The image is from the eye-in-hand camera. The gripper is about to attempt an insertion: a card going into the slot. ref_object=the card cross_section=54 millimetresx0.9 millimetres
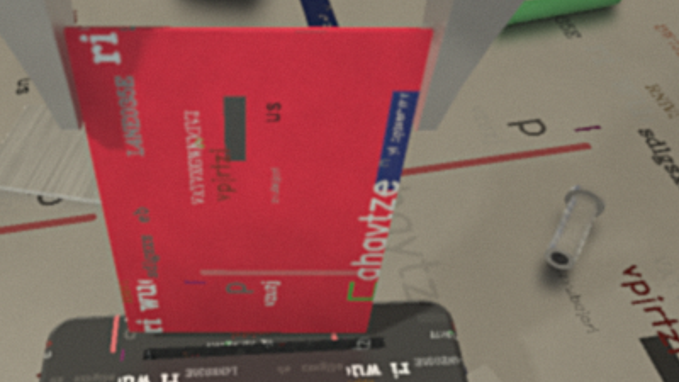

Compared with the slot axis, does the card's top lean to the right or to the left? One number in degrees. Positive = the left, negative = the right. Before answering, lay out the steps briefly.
Tip at (247, 330)
50 mm back along its center line: (248, 188)
If it were straight, that would be at (230, 186)
The difference has a component of 17.2 px to the right
At about 5.53 px/mm, that's 17.2 / 5.53 = 3.1 mm
Its top leans asin(3.1 / 50) = 4° that way, so its tip points to the left
So: -4
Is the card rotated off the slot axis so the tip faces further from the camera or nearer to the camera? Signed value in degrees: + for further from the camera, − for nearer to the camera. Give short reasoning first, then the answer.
If it were straight, the card would be seen about 31° from end-on
It's seen about 30° from end-on
Its top leans 31 - 30 = 1° nearer to the camera, so its tip points further from the camera
So: +1
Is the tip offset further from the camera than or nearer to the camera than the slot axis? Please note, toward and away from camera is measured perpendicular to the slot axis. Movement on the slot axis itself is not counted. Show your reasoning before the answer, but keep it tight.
Tip at (247, 330), slot at (263, 348)
Gap along the axis ≈ 4.8 mm
Pushed straight in, it lands at (248, 341)
Its miss has a component of 8.3 px further from the camera
Scale that way ≈ 3.85 px/mm
Offset = 8.3 / 3.85 = 2.2 mm
So: Further
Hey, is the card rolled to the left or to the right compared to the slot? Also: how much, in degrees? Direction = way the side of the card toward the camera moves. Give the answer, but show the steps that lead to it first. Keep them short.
Across its tip, its midline runs from (135, 330) to (359, 331)
Matched to the slot, that would run from (135, 332) to (359, 329)
So it's rolled about 1° to the left
So: Left, 1°
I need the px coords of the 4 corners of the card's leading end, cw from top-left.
(135, 328), (359, 329), (359, 333), (135, 332)
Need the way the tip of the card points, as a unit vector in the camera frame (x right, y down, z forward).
[0.00, 0.69, 0.73]
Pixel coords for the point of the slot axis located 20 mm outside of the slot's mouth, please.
(259, 300)
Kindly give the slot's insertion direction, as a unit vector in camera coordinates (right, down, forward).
[0.06, 0.70, 0.72]
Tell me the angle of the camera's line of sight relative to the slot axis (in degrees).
30°
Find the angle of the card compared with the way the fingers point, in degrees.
0°
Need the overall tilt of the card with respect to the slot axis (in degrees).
4°
